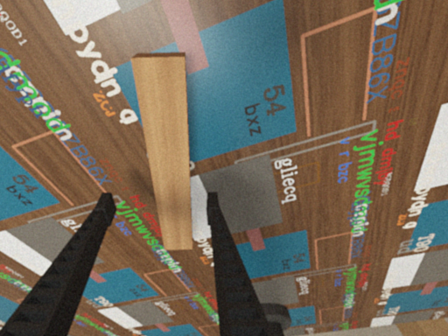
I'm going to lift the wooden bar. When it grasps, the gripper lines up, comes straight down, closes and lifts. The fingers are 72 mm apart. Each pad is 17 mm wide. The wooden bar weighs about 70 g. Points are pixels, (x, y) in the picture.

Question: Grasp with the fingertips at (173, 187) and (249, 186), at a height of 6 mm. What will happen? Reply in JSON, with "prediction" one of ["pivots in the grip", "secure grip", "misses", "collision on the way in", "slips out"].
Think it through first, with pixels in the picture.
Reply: Way in: a finger hits the wooden bar at (163, 189).
Answer: {"prediction": "collision on the way in"}
